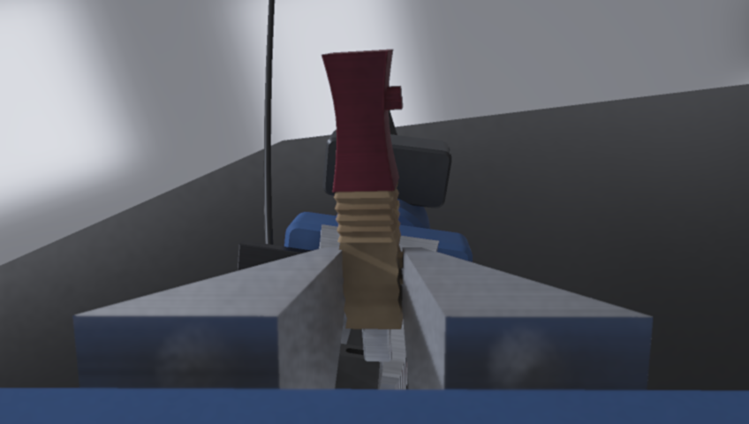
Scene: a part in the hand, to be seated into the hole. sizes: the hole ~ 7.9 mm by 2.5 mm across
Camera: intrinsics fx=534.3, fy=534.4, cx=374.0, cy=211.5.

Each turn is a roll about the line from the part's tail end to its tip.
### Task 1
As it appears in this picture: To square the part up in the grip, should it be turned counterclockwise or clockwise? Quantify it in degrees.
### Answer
7 degrees counterclockwise
